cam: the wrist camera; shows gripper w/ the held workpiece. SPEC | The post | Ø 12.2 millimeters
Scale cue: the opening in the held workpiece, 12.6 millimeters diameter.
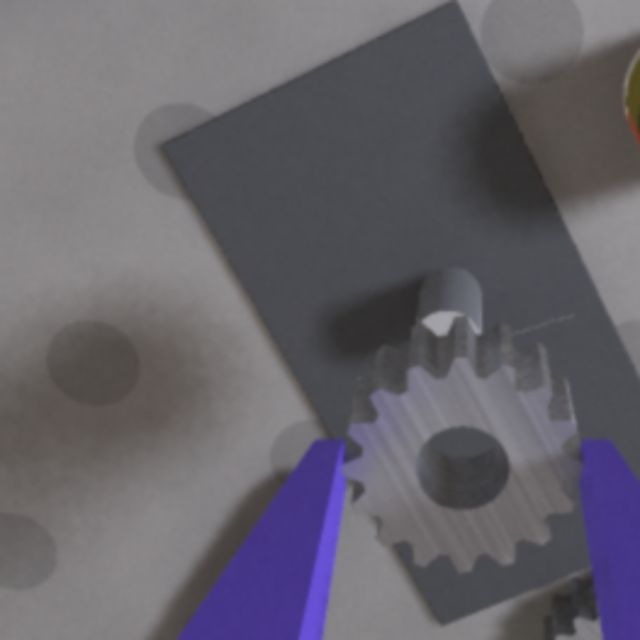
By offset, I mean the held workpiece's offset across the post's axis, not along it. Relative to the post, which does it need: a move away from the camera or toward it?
away
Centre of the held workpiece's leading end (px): (462, 419)
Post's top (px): (447, 342)
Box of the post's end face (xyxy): [413, 310, 481, 373]
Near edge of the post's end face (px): (449, 310)
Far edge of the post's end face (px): (445, 373)
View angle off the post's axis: 23°
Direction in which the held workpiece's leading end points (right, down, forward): [0.00, -0.33, 0.94]
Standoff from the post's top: 45.5 mm
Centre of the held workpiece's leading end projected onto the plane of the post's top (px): (467, 303)
